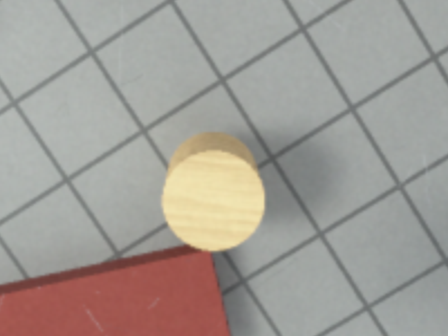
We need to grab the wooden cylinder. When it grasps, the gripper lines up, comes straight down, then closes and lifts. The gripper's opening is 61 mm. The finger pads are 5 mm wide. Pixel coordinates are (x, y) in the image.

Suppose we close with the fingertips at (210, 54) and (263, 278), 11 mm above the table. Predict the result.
It's held firmly, and lifts cleanly.
